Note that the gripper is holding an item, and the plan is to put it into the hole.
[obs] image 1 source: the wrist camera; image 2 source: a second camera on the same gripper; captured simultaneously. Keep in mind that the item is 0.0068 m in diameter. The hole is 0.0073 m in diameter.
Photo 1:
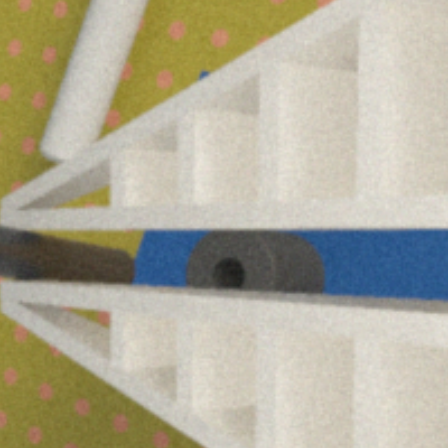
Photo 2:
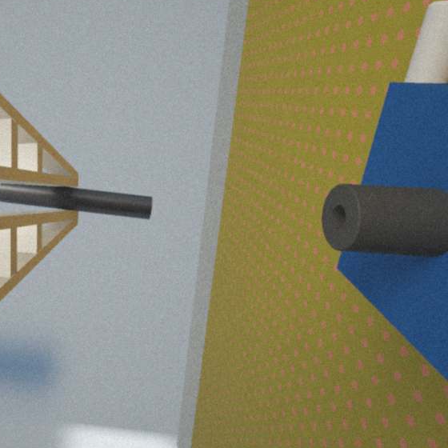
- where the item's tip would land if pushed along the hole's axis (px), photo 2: [357, 220]
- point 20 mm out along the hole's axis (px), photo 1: [178, 273]
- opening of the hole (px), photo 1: [228, 275]
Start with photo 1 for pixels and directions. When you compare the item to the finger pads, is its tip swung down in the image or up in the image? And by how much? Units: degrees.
down, 6°
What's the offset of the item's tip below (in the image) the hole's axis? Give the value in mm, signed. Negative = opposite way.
0
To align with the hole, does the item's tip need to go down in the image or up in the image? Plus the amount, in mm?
0 mm
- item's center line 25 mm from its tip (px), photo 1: [22, 255]
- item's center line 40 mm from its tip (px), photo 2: [14, 192]
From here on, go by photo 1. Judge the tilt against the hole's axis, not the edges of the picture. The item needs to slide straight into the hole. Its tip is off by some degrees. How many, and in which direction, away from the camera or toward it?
2 degrees, away from the camera.
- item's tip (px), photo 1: [116, 271]
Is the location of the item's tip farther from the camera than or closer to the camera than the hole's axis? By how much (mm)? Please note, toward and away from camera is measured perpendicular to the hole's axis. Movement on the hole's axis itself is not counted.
closer, 9 mm
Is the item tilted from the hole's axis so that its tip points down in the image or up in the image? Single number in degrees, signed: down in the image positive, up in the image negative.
4
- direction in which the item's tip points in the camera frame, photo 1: [0.55, 0.08, 0.83]
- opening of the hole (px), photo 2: [338, 217]
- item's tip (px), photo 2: [150, 208]
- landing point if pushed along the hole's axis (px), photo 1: [272, 278]
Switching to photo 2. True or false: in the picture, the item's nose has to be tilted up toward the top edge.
True
